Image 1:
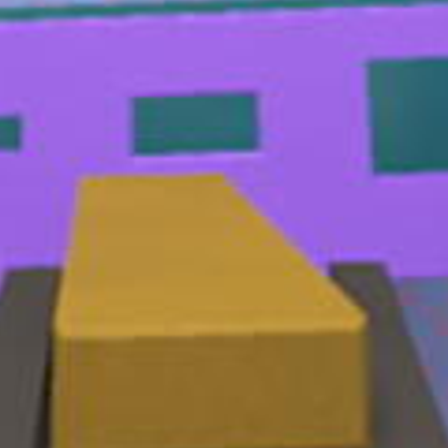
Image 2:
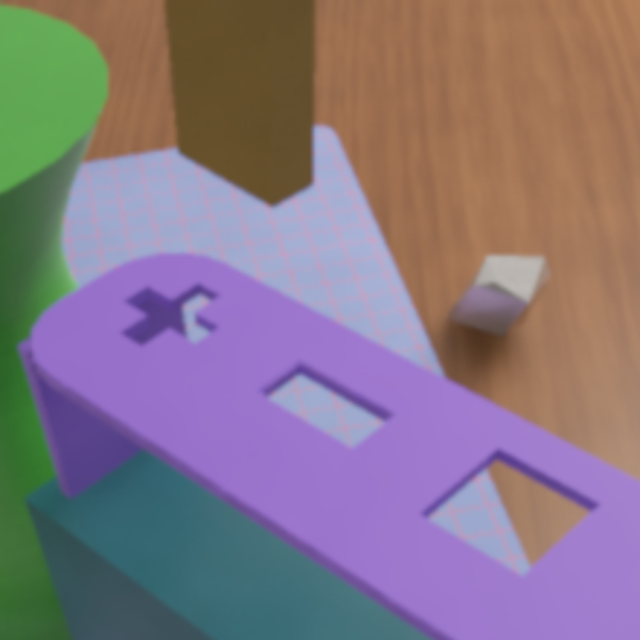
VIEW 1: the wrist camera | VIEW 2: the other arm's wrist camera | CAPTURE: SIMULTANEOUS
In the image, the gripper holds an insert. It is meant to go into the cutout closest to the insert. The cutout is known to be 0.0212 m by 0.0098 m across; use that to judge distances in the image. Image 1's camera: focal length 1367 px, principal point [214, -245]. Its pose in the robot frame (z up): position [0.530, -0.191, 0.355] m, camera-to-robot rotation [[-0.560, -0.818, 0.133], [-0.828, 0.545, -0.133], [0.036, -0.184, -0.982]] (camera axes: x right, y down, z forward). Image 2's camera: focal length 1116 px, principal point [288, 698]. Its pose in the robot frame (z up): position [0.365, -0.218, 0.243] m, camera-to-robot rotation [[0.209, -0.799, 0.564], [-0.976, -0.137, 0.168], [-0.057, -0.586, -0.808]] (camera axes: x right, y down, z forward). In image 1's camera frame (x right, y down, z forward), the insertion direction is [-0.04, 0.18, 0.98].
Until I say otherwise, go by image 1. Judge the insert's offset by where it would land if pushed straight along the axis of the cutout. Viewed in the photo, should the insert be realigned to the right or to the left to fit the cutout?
Right

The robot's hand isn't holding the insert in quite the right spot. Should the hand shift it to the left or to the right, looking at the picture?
It should shift it to the right.

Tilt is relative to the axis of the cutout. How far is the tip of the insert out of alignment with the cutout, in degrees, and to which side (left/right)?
3 degrees, left

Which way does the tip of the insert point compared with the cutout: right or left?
Left

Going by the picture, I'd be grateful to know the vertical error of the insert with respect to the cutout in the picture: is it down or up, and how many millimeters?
Down, 7 mm

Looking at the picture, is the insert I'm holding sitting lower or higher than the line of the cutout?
lower

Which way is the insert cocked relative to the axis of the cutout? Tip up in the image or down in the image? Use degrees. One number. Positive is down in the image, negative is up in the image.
2
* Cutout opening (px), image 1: [195, 125]
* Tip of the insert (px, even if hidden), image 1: [150, 202]
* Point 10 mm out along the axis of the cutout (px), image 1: [197, 130]
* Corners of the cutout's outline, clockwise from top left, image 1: [131, 97], [258, 92], [260, 153], [132, 159]
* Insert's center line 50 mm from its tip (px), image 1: [168, 256]
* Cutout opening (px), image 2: [324, 402]
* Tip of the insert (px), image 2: [244, 173]
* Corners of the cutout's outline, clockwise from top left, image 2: [259, 390], [299, 362], [392, 414], [352, 445]
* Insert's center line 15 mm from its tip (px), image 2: [240, 60]
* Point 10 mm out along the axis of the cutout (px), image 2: [322, 352]
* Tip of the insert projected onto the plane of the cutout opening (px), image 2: [265, 404]
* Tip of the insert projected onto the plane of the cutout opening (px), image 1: [153, 169]
